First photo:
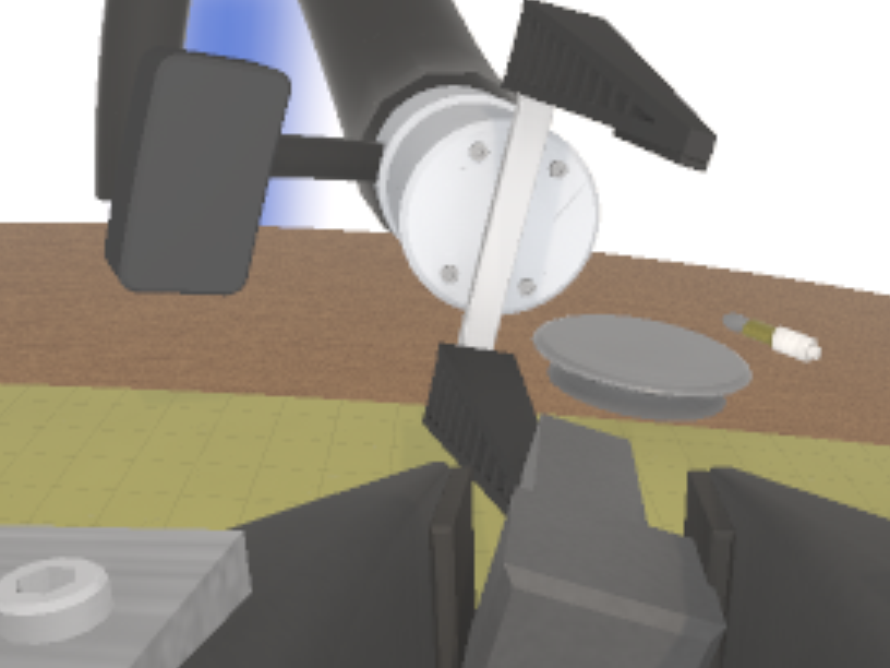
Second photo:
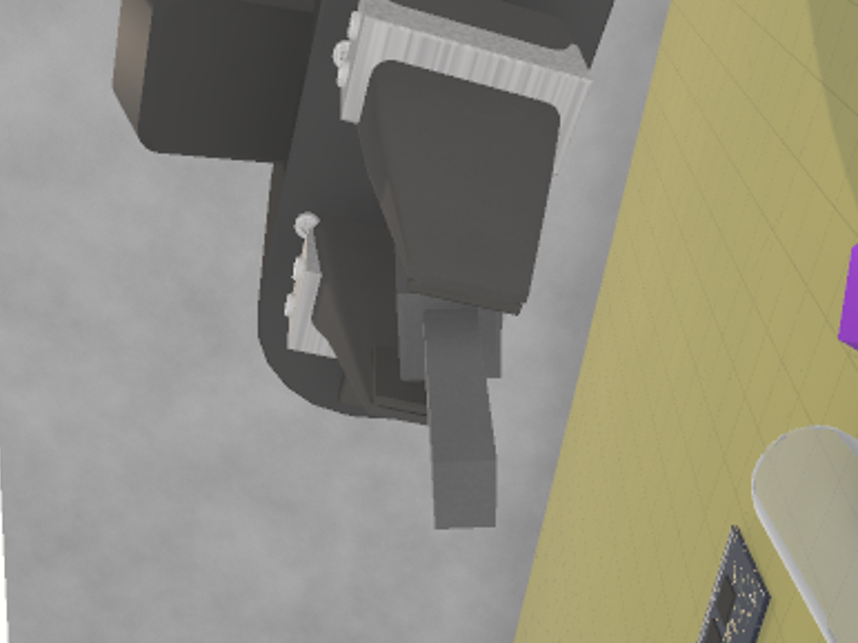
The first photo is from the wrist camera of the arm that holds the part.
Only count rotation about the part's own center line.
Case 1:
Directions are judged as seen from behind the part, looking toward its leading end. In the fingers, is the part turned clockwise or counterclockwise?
Clockwise
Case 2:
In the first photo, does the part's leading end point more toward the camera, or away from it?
Away
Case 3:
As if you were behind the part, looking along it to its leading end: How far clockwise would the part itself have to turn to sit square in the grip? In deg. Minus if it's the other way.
-17
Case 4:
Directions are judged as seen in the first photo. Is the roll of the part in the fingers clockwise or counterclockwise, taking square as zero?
Clockwise
